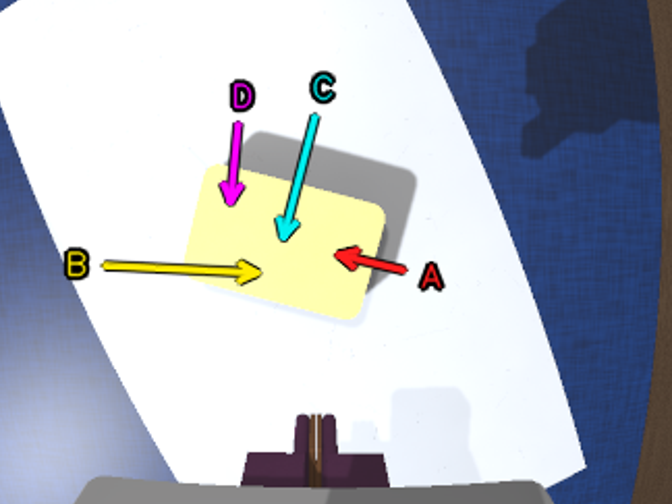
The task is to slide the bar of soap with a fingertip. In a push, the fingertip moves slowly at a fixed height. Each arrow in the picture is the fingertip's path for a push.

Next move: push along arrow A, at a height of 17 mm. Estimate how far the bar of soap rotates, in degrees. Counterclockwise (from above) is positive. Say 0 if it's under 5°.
0
